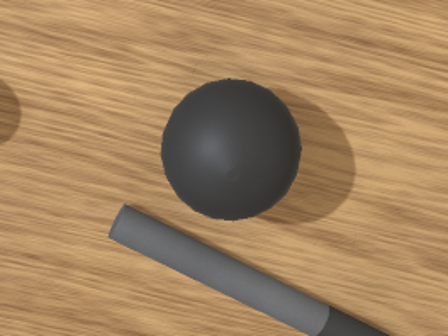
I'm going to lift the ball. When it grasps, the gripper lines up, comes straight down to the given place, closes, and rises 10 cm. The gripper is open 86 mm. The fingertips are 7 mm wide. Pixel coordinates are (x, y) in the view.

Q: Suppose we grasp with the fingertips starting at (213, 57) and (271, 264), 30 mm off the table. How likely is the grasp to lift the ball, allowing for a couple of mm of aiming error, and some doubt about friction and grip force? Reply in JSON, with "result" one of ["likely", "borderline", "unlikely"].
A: {"result": "likely"}
